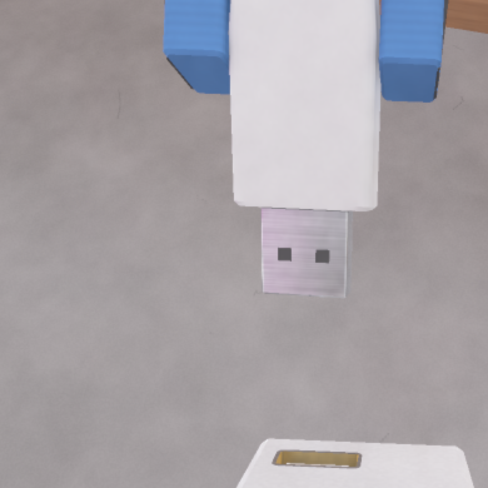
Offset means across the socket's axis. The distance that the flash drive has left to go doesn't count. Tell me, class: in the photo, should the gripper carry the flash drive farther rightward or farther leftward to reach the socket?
It should carry it farther rightward.

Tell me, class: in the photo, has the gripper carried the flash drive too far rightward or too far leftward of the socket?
It has carried it too far leftward.

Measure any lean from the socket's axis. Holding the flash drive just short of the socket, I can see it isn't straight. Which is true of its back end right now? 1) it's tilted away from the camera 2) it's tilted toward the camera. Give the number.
2

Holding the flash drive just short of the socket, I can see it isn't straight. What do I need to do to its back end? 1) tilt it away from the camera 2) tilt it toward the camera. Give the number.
1

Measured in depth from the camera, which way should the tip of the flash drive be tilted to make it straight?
Toward the camera
